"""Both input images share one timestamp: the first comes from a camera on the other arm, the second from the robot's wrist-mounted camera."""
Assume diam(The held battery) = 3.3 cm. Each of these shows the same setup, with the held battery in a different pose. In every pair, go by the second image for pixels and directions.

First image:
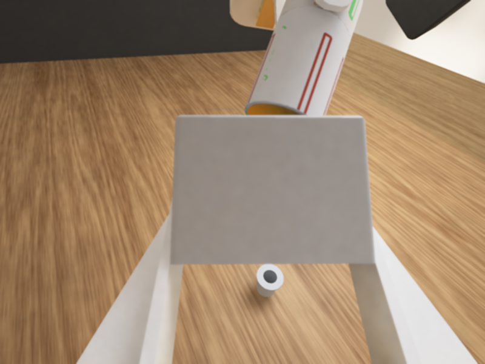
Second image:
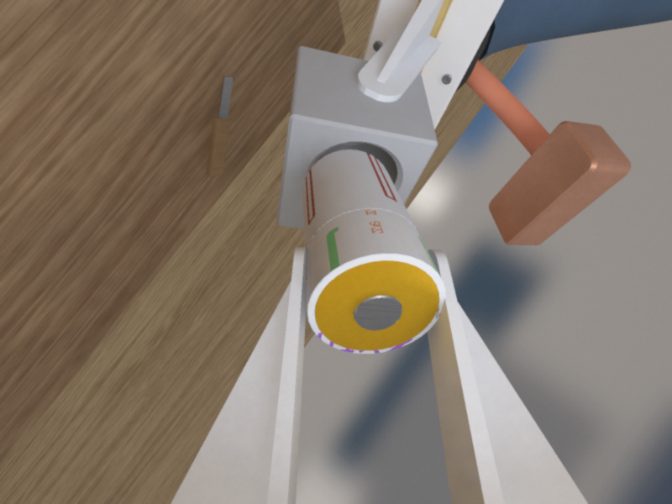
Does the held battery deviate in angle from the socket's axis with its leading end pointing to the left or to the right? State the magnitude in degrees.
Left, 6.5°
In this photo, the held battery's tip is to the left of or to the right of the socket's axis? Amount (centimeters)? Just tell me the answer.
Left, 0.3 cm
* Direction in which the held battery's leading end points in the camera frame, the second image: [-0.09, -0.59, 0.80]

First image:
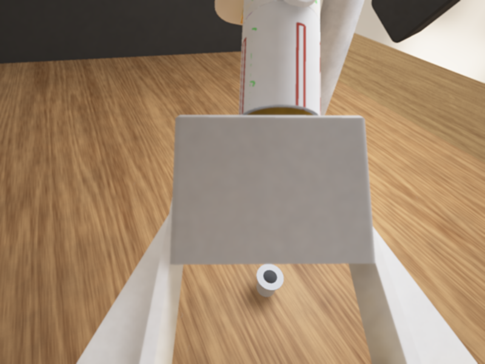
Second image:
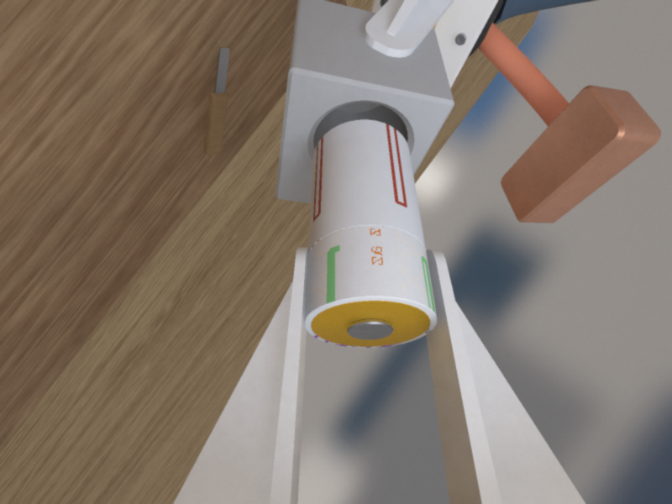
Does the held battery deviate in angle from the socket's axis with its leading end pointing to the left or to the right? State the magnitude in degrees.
Left, 0.3°
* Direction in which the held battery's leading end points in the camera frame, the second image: [0.00, -0.83, 0.56]

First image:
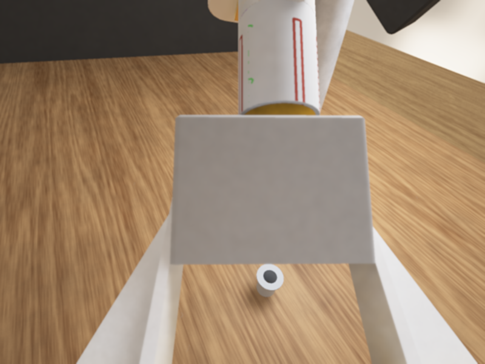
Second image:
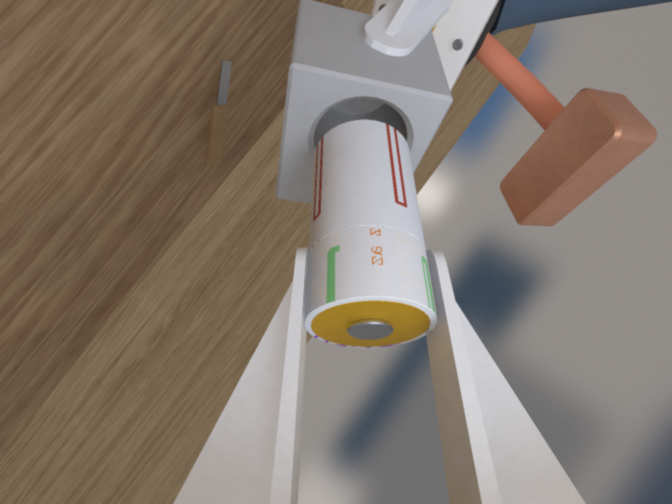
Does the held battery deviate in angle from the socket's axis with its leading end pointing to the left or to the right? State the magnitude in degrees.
0.0°
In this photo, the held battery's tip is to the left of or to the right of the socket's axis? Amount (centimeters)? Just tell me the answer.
0.0 cm
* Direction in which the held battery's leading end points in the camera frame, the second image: [0.00, -0.83, 0.56]

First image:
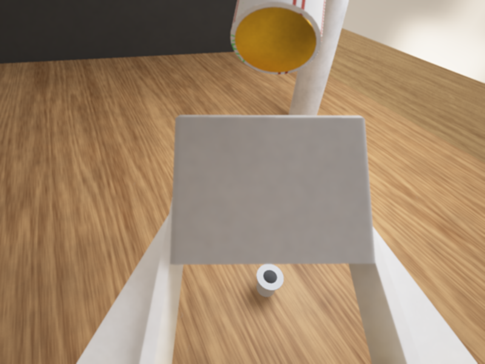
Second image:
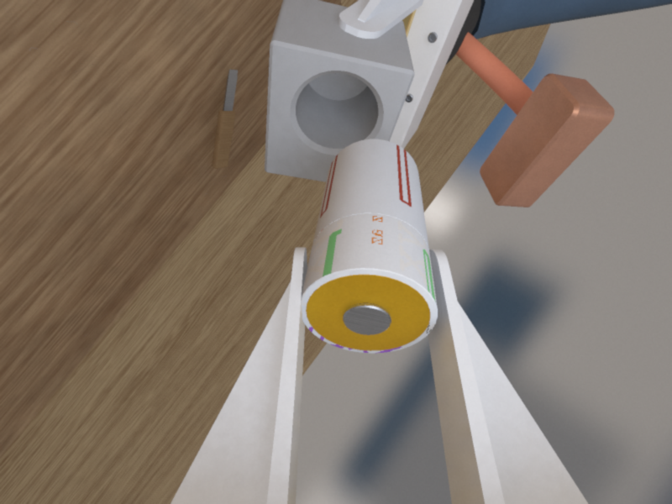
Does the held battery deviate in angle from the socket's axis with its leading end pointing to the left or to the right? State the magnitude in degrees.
Right, 3.8°
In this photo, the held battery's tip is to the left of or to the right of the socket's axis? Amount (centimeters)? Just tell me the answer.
Right, 1.3 cm
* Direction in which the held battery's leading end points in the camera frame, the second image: [0.10, -0.68, 0.73]
